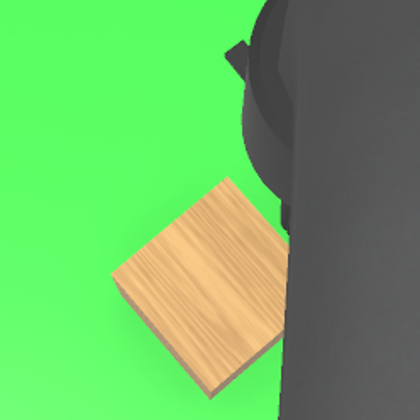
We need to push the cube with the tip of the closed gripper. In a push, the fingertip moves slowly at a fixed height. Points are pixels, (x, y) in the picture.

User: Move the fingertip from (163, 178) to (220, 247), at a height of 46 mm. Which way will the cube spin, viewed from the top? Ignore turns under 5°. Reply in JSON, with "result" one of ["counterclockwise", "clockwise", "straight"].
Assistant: {"result": "clockwise"}
